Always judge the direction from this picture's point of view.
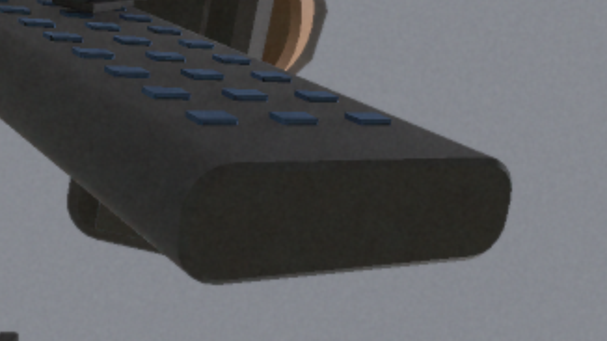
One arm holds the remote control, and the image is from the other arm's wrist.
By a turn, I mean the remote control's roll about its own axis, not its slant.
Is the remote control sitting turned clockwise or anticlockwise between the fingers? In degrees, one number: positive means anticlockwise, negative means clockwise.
5
